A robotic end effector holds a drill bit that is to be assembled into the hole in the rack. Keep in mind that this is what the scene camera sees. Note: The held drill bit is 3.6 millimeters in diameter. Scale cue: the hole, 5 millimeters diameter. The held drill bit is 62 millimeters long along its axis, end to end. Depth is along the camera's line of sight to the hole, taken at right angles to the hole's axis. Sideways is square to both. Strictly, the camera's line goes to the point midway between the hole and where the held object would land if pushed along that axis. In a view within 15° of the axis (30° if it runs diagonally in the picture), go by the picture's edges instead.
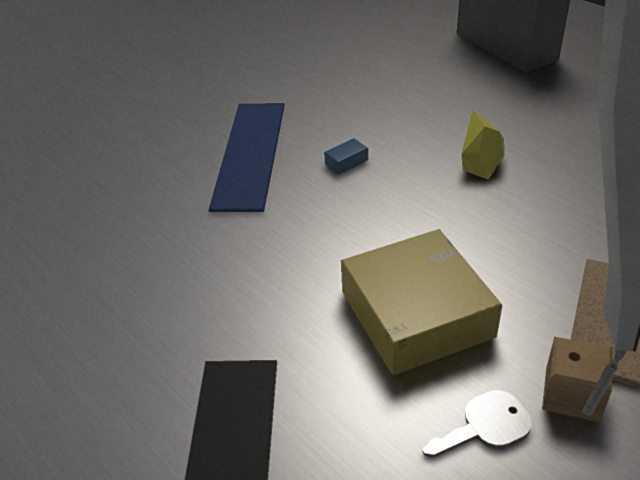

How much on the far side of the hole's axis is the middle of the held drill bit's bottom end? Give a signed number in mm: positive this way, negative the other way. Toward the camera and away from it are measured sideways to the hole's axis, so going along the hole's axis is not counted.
-33
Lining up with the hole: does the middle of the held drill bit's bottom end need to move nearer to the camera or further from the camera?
further
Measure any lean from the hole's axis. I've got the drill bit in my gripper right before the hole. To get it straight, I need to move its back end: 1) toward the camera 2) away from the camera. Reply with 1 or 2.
1
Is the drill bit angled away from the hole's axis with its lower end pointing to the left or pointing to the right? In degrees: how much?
6.0° left
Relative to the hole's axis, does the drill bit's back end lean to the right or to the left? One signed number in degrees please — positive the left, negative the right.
-6.0
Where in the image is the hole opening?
x=574, y=356
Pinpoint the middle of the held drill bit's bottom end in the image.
x=587, y=412
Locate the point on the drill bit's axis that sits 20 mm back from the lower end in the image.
x=605, y=379
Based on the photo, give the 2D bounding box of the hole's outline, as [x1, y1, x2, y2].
[568, 352, 580, 361]
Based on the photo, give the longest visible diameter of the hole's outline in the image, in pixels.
13
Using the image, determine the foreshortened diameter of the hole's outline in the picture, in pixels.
9
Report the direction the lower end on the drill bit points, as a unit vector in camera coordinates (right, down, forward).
[-0.07, 0.75, 0.66]
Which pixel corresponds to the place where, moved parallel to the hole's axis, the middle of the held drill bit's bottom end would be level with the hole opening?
x=582, y=426
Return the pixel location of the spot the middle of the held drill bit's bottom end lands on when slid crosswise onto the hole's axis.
x=579, y=341
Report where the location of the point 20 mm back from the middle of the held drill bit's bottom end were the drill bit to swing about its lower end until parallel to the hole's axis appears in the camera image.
x=598, y=379
